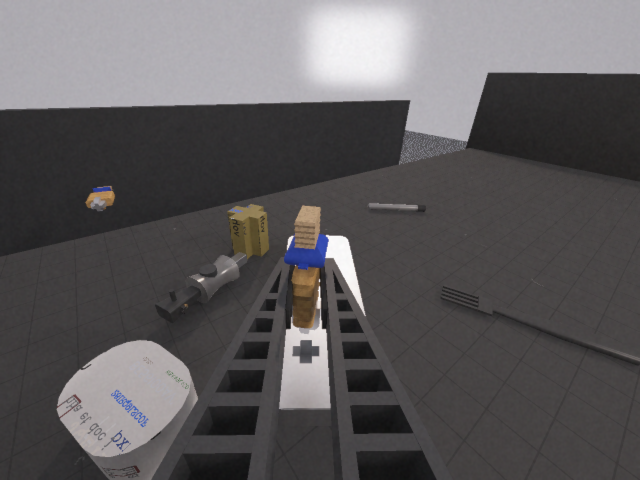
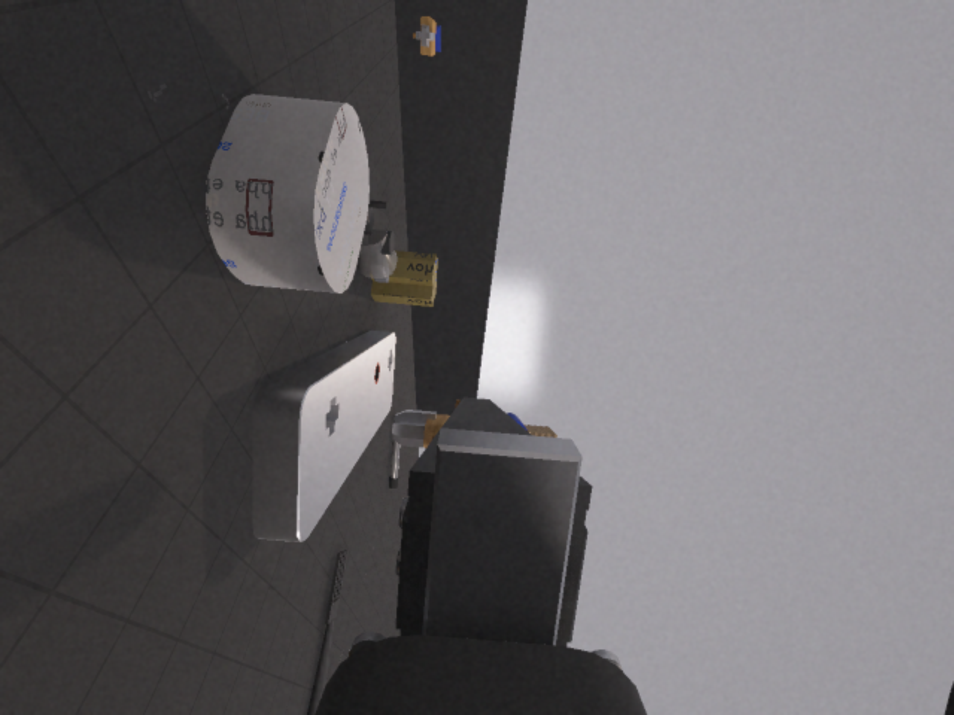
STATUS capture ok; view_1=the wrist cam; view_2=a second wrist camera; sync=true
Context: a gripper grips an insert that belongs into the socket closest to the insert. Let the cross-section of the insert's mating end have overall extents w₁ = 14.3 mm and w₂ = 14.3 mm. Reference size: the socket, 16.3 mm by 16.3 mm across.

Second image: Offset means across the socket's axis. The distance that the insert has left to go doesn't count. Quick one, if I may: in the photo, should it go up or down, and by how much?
Up, 2.1 mm
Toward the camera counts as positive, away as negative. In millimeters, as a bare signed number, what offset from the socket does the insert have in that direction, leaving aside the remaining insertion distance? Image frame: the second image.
5.4
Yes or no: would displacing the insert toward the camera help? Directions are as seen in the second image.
No
